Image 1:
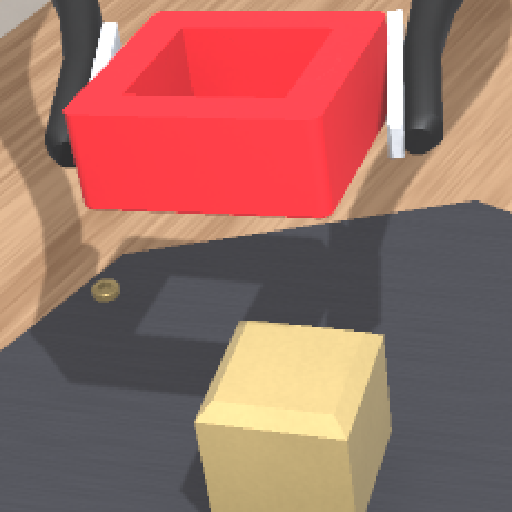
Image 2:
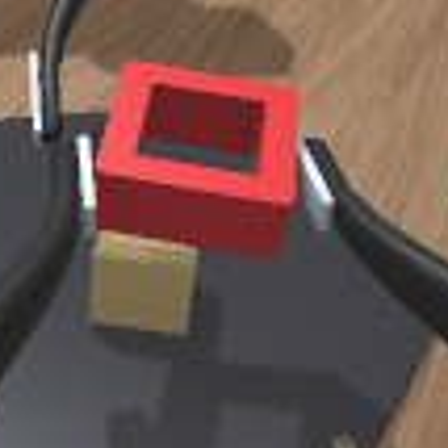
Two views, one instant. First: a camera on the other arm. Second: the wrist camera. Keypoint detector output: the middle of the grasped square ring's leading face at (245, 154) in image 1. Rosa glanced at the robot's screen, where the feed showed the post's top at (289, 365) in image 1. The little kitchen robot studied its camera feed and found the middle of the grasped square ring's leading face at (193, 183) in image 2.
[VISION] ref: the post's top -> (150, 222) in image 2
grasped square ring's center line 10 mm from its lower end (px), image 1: (233, 78)
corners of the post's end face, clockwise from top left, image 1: (248, 320), (363, 332), (333, 414), (212, 400)
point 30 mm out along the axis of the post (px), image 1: (261, 163)
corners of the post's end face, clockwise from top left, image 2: (117, 196), (193, 205), (186, 251), (105, 241)
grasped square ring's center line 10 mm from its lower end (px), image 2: (201, 138)
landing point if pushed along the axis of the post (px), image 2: (182, 276)
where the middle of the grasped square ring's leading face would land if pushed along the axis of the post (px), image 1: (263, 282)
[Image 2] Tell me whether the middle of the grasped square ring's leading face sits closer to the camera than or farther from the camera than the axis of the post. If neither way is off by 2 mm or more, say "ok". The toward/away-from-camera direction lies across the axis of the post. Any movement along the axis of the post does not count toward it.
closer
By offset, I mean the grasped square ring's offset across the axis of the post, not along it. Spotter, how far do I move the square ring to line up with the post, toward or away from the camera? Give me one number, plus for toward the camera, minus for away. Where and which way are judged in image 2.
-15.6 mm
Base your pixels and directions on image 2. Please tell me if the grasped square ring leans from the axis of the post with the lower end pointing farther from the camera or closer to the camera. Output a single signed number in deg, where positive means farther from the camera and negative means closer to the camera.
8
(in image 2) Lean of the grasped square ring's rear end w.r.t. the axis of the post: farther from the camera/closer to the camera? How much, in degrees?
closer, 8°
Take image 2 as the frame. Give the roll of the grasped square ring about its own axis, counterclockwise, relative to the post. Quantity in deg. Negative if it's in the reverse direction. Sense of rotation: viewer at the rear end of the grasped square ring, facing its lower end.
-1
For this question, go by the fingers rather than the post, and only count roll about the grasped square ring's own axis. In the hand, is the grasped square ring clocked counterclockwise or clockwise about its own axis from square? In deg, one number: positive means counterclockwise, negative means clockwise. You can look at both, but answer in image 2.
-13
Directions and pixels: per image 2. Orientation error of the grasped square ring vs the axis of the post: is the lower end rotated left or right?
left
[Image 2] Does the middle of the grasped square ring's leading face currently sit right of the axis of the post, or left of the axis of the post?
right
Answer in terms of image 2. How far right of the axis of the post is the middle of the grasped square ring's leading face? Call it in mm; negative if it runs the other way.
7.0
